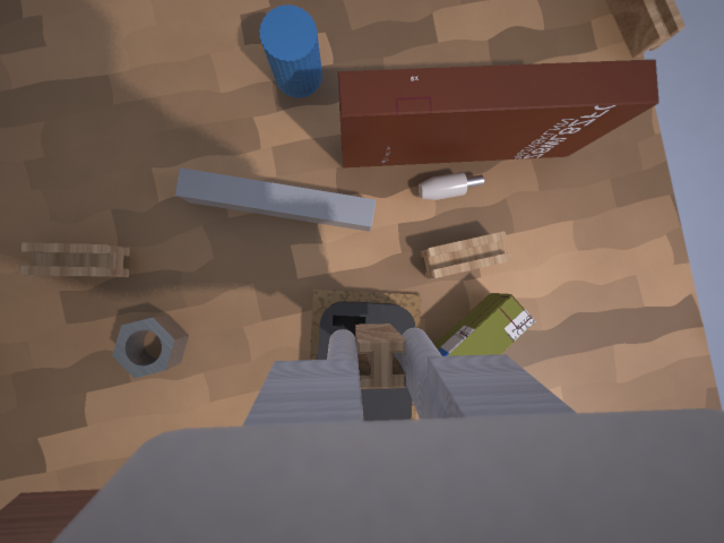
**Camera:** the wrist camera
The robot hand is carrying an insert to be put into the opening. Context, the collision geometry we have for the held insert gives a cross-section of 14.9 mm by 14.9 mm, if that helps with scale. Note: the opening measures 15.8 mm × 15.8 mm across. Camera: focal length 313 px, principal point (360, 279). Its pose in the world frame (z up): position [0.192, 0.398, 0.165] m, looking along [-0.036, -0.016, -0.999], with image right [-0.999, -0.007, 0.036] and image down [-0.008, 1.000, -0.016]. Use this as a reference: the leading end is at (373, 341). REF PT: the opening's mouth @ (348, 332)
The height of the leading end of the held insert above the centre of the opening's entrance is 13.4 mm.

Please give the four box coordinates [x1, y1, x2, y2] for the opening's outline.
[331, 315, 366, 350]

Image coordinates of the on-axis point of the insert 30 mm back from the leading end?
(379, 357)

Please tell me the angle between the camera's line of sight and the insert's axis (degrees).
11 degrees

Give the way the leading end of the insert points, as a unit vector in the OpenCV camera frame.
[-0.02, 0.02, 1.00]

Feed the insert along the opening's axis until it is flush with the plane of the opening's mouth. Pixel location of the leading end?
(371, 336)

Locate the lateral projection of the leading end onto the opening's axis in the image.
(348, 337)

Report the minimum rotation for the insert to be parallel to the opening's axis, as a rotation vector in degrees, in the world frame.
[0, -1, 0]

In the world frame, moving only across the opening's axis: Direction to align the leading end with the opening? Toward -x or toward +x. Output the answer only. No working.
+x

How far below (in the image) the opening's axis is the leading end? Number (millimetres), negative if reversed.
1.7

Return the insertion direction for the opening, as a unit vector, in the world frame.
[0.00, 0.00, -1.00]

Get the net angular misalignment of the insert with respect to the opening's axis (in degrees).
1 degree
